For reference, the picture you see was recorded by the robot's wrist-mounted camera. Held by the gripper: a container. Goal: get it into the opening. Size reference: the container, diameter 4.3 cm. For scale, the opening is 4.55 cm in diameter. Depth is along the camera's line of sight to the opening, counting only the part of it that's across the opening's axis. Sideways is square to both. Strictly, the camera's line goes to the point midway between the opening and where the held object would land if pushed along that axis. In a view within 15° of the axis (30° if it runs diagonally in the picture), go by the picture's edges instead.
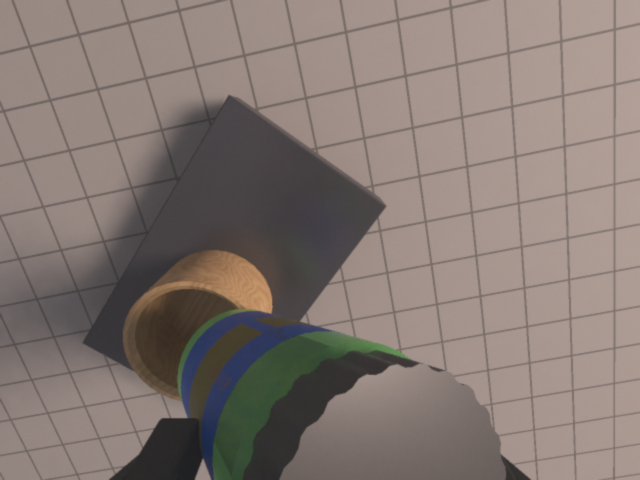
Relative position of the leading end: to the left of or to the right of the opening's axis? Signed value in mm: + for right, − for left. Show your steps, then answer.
Leading end at (240, 369), opening at (192, 345)
Gap along the axis ≈ 12.2 mm
Pushed straight in, it lands at (246, 350)
Its miss has a component of 51.9 px right
Scale that way ≈ 2.61 px/mm
Offset = 51.9 / 2.61 = 19.9 mm
So: 19.9
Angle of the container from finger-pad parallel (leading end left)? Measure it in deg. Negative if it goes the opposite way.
25
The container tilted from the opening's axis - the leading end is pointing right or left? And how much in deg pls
14 degrees left
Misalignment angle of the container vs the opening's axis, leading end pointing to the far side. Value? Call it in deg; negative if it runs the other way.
30
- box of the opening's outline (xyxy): [132, 291, 250, 395]
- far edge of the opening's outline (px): (172, 390)
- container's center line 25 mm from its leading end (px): (261, 386)
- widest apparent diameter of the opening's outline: 120 px
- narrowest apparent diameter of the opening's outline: 102 px
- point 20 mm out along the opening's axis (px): (173, 377)
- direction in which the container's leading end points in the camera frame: [-0.43, 0.08, 0.90]
